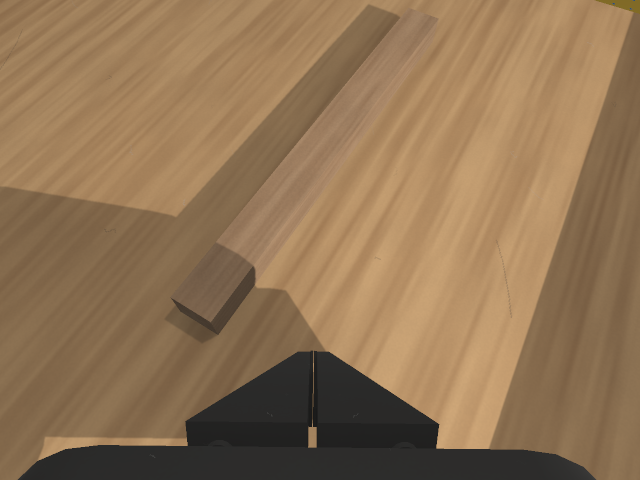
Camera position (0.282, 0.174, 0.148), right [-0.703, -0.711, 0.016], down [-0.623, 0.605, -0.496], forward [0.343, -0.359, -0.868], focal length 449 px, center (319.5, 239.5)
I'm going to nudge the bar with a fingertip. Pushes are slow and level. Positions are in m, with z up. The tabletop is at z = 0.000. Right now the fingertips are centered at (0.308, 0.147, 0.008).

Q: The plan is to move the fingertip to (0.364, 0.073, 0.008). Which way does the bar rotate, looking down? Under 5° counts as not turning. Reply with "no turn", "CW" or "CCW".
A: no turn
